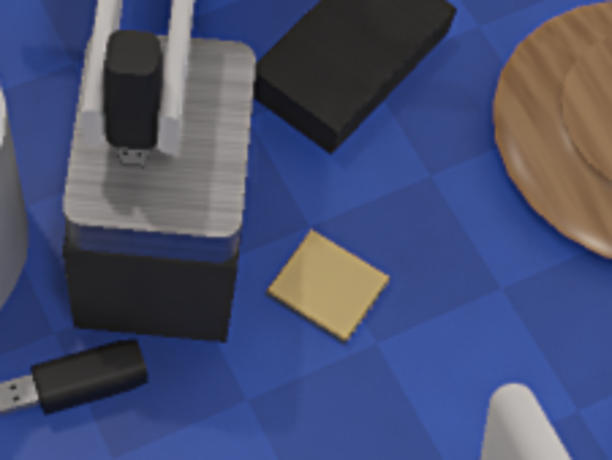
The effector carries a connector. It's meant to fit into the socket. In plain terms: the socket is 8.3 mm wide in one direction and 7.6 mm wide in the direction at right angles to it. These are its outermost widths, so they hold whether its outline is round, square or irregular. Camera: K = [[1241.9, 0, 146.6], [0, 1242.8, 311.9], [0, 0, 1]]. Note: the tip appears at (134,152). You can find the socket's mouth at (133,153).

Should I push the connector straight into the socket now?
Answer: Yes. It's lined up and straight, so push it straight in.

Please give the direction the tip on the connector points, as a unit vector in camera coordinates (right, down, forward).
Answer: [0.00, 0.40, 0.92]

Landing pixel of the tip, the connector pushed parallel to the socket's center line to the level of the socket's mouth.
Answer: (134,153)

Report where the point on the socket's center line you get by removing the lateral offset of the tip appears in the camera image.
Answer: (133,152)

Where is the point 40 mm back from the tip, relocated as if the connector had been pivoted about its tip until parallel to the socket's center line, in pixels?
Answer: (132,61)
